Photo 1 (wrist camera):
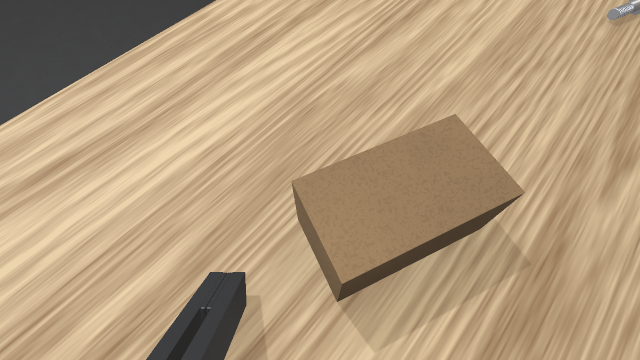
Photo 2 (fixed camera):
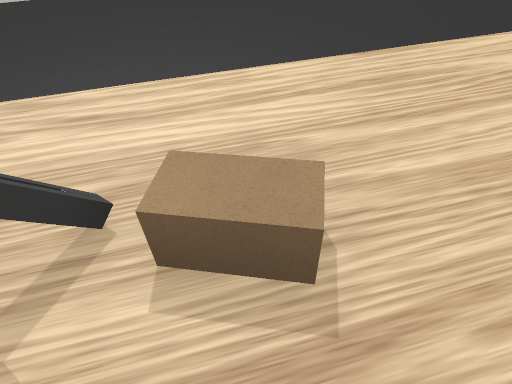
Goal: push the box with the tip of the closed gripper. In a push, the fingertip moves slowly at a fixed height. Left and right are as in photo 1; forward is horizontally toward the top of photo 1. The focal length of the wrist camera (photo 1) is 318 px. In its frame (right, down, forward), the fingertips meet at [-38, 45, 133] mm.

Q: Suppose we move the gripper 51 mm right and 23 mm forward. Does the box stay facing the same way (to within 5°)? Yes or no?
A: Yes

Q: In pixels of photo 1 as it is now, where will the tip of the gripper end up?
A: [348, 235]

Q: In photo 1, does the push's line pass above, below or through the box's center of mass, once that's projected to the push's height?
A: Through it

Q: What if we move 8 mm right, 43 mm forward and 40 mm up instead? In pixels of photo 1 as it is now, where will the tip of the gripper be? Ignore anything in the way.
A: [237, 149]
